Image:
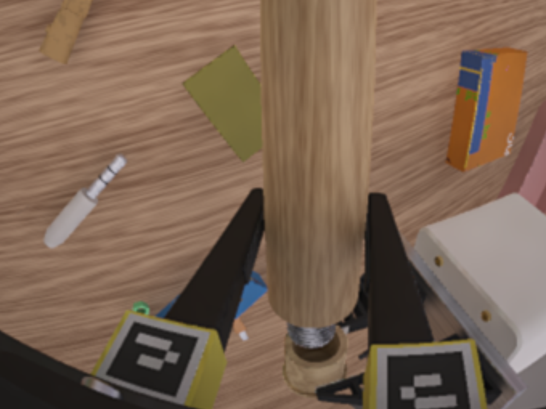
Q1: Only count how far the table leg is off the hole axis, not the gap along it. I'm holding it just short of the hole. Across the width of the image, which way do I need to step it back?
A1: To the right.
